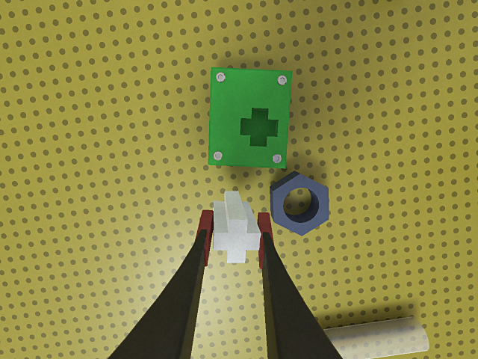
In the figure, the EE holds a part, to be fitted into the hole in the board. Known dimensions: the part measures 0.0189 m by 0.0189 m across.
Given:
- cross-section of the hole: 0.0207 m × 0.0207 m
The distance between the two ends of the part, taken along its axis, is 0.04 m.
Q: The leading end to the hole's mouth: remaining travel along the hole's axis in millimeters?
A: Unclear from nearly end-on: probably 2 to 18 mm. A side view would help.
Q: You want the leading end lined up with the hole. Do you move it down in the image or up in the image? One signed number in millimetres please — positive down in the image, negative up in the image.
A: -43.4
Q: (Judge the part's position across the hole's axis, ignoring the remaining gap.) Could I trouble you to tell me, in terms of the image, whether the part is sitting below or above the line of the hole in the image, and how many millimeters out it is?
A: Below, 43.4 mm
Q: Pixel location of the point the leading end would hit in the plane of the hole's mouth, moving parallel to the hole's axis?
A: [231, 204]
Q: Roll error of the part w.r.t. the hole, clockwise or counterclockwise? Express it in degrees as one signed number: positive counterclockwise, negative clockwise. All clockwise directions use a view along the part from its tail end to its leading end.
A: 0
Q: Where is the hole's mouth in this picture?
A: [259, 127]
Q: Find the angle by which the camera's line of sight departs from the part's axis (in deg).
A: 20°
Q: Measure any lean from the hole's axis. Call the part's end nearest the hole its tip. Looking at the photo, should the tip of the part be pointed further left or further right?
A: It should be pointed further right.
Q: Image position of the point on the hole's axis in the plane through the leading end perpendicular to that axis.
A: [260, 126]
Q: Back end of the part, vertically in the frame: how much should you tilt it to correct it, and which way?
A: 6°, up
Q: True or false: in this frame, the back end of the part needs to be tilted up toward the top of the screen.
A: True
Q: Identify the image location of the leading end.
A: [230, 207]
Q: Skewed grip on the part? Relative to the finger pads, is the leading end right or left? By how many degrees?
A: left, 6°
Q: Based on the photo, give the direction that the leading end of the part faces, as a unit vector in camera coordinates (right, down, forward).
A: [-0.09, -0.24, 0.97]
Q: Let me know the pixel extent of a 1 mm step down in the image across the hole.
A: 1.9
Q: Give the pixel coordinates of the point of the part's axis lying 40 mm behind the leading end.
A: [237, 241]
